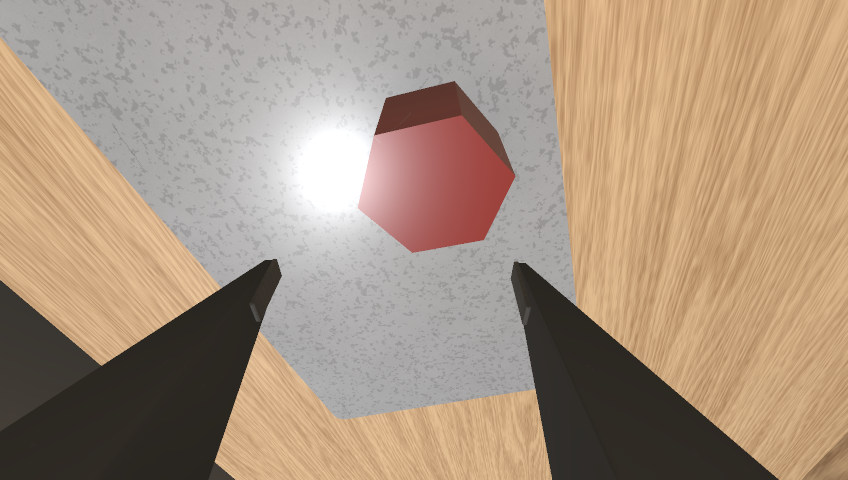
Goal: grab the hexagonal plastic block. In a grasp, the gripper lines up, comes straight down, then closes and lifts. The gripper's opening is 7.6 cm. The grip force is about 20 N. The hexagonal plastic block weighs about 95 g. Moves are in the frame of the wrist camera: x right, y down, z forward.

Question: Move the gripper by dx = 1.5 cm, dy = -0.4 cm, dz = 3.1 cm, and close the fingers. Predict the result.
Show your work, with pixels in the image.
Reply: Open fingertips: (346, 251) and (531, 253)
Their height above the table: 4.7 cm
Way in: clear.
Between the pads: nothing. They close 0.4 cm short of it.
Answer: The fingers miss it, and close on air.

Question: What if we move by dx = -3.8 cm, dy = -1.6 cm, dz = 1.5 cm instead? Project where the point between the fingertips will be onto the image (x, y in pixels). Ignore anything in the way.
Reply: (294, 222)

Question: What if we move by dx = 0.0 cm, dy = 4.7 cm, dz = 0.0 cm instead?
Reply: (395, 412)

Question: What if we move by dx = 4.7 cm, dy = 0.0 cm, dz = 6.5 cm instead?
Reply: (499, 258)
